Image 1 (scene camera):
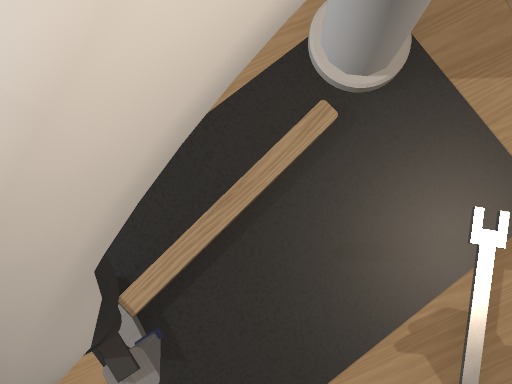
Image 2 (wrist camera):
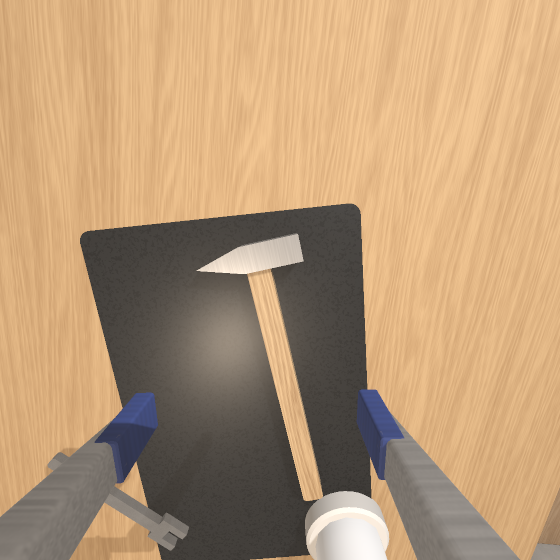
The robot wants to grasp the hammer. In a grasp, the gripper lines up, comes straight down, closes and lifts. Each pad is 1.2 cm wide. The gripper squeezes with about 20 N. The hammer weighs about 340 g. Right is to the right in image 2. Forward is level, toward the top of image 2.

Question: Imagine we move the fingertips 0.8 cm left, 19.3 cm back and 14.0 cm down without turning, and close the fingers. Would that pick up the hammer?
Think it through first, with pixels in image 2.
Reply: Open fingertips: (227, 478) and (299, 478)
Their height above the table: 1.1 cm
Way in: a finger hits the hammer at (306, 478).
Answer: No.
